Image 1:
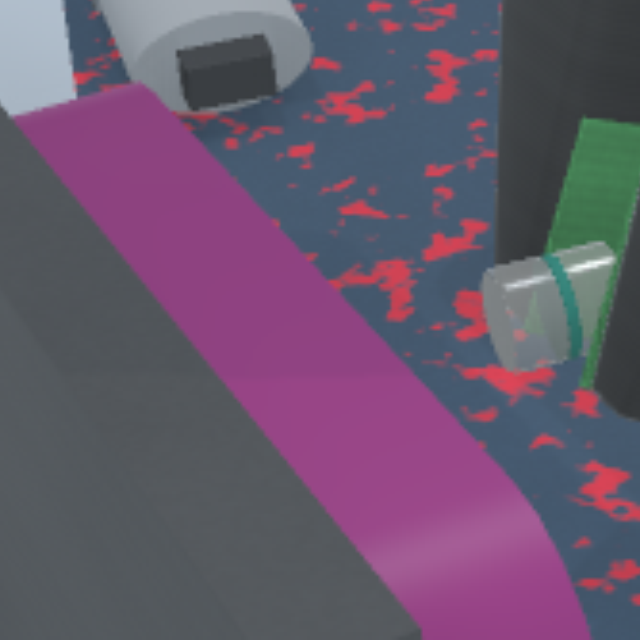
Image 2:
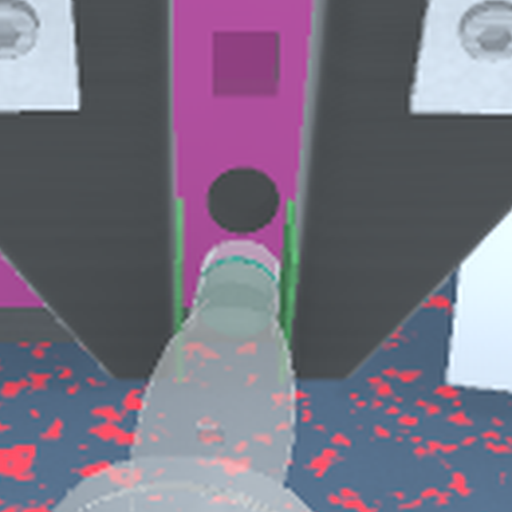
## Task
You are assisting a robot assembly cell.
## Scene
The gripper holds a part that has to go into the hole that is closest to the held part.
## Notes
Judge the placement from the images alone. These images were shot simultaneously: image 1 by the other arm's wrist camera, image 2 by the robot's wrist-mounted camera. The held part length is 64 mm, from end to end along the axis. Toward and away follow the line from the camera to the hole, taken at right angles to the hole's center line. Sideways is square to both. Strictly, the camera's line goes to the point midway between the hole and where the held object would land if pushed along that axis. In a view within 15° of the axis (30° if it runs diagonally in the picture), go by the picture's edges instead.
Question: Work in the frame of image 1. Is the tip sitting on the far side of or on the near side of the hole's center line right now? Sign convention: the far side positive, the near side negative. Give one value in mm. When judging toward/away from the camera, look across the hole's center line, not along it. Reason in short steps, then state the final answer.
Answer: Image 1: tip at (498, 322), hole at (208, 436)
Image 2: tip at (241, 274), hole at (243, 200)
Let g be the gap along the axis, d the offset away from image 1's camera, and s the offset downward in image 1
s ≈ -1.6 mm
In image 1 it looks 24.4 mm out along the axis: 0.97 g - 0.25 d = 24.4
In image 2 it looks -0.9 mm across the axis (right is positive): 0.78 d - 0.62 s = -0.9
Solving: g = 24.5 mm, d = -2.4 mm
Answer: -2.4
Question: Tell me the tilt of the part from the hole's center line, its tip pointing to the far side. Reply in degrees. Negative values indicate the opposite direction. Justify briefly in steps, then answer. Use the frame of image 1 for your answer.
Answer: Tip at (498, 322)
10 mm back along its center line: (616, 292)
If it were straight, that would be at (610, 286)
The difference has a component of 4.7 px to the near side
At about 4.63 px/mm, that's 4.7 / 4.63 = 1.0 mm
Its tail end leans asin(1.0 / 10) = 6° that way, so its tip points to the far side
Answer: 6
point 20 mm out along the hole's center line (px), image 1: (443, 361)
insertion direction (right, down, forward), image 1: [-0.92, 0.20, -0.33]
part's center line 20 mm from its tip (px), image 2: (224, 377)
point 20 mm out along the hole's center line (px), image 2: (250, 276)
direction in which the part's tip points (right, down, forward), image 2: [0.12, -0.47, 0.88]
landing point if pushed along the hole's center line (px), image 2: (233, 180)
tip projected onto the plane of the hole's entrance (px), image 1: (210, 413)
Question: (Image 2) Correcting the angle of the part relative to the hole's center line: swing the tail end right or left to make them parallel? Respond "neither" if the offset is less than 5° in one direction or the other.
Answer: right
